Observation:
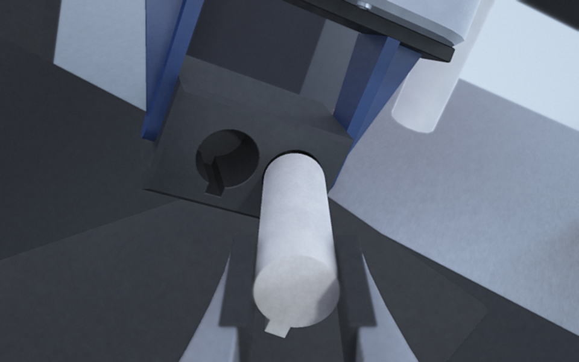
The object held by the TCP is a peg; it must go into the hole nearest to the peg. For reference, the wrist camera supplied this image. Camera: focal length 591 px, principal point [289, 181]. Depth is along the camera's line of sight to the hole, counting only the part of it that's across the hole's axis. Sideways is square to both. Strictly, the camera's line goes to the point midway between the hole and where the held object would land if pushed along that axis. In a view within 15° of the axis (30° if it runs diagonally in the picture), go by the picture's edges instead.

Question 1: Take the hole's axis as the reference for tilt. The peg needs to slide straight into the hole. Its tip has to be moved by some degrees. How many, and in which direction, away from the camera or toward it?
9 degrees, toward the camera.
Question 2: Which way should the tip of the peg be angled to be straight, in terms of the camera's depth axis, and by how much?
Toward the camera, 9°
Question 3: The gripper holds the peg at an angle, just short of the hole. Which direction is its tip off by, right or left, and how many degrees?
Right, 11 degrees
